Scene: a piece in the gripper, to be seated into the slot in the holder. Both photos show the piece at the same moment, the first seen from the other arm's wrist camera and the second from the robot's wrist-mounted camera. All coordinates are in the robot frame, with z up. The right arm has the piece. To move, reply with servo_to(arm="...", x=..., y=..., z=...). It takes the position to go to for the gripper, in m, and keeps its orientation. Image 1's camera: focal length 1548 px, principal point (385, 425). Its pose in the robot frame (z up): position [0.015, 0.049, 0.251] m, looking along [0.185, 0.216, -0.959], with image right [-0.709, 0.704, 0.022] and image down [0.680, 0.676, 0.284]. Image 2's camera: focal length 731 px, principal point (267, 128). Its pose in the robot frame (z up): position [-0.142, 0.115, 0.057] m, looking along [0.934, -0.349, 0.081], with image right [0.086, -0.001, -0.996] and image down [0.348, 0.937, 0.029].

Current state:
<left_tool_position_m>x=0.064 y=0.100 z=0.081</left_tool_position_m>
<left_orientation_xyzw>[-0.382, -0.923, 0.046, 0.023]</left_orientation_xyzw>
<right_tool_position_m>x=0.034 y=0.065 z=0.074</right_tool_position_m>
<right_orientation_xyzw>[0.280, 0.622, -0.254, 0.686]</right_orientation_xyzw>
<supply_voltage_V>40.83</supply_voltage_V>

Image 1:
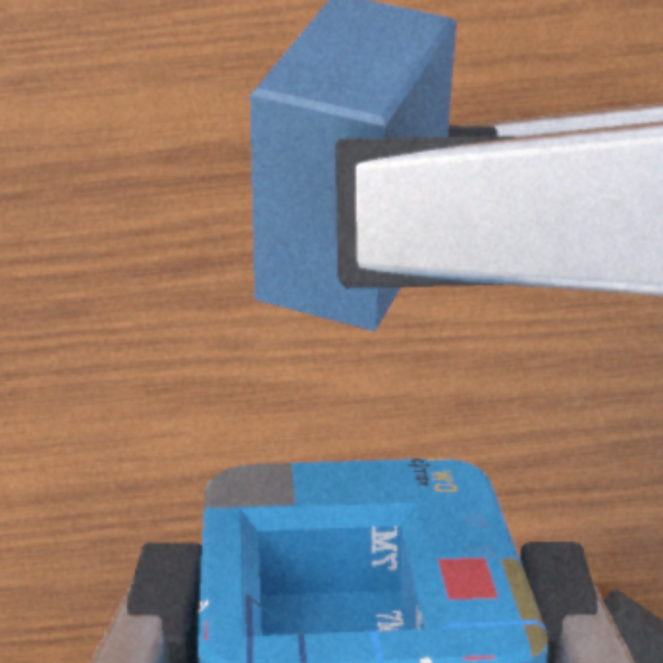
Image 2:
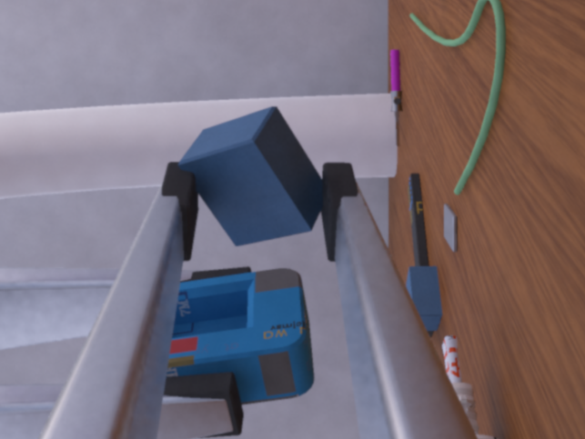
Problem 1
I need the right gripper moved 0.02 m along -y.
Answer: servo_to(arm="right", x=0.034, y=0.045, z=0.074)

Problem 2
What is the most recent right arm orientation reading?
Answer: [0.280, 0.622, -0.254, 0.686]
